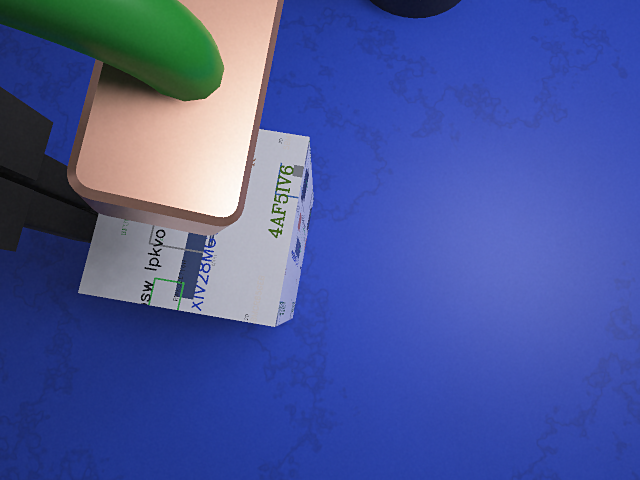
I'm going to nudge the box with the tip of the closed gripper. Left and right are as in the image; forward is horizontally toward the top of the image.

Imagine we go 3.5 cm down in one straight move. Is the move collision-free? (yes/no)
yes
